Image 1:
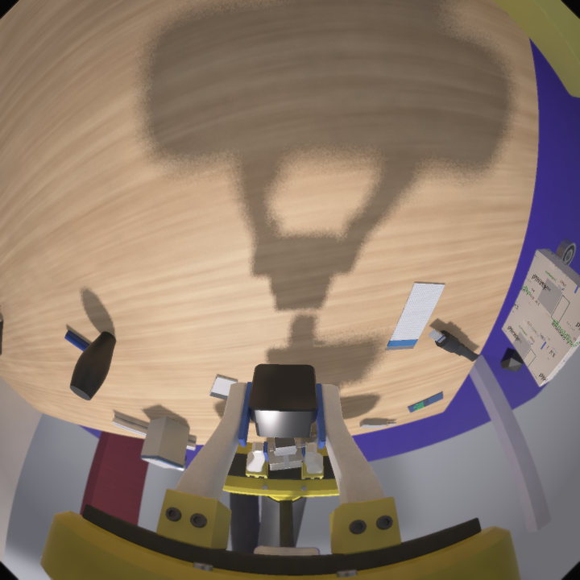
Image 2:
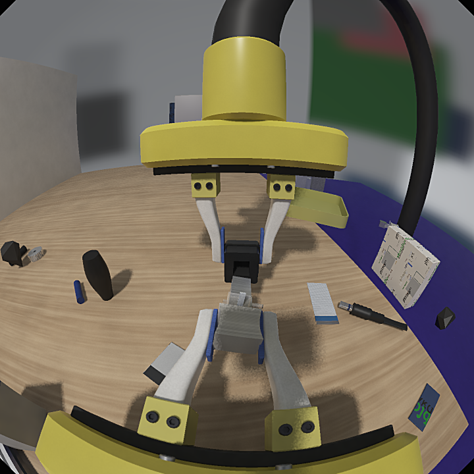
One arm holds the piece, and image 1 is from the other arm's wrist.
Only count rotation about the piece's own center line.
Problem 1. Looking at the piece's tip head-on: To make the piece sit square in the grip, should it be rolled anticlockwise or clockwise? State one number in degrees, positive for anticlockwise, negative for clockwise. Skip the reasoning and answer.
-9
